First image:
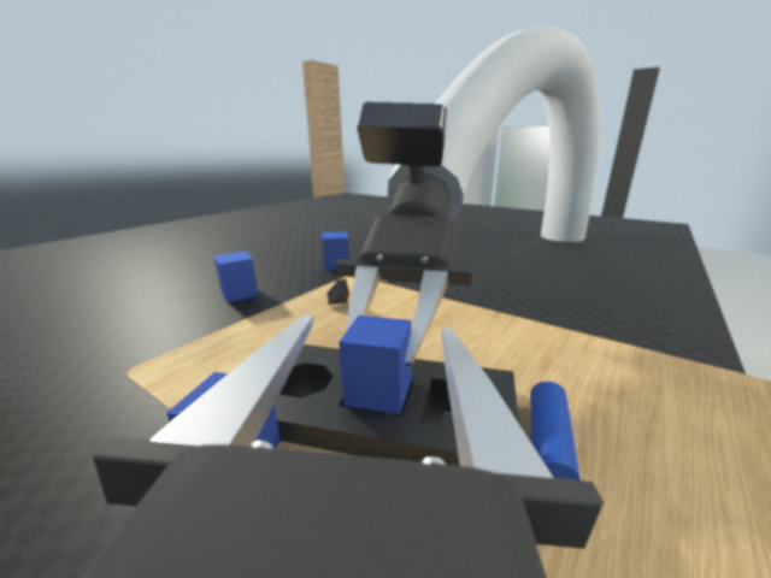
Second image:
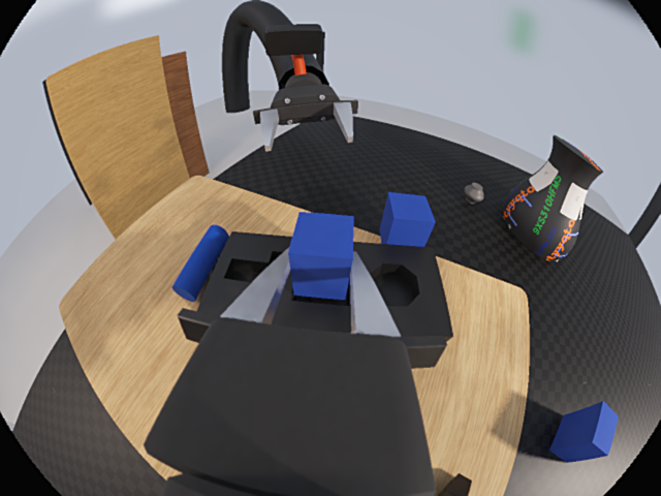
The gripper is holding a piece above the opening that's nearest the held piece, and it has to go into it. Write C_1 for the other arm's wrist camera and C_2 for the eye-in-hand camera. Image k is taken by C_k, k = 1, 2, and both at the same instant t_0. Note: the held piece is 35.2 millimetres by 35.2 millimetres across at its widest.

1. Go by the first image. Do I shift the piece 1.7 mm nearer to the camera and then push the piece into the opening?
Not yet. That move goes the wrong way. Move the piece 1.7 mm further from the camera. Then push it straight in.
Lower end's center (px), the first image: (379, 391)
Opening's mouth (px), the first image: (378, 390)
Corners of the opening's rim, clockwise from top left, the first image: (359, 369), (413, 377), (401, 415), (339, 405)
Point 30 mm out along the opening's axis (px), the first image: (377, 350)
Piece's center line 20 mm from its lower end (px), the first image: (378, 365)
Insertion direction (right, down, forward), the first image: [0.00, 0.92, 0.40]
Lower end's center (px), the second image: (321, 276)
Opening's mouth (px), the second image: (322, 278)
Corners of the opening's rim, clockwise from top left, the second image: (300, 256), (350, 260), (348, 304), (292, 299)
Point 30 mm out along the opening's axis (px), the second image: (323, 252)
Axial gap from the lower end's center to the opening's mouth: 0.4 mm
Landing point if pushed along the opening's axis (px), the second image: (321, 277)
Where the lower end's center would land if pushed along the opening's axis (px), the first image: (379, 392)
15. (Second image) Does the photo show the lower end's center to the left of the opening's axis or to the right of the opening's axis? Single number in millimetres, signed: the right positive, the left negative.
-0.7
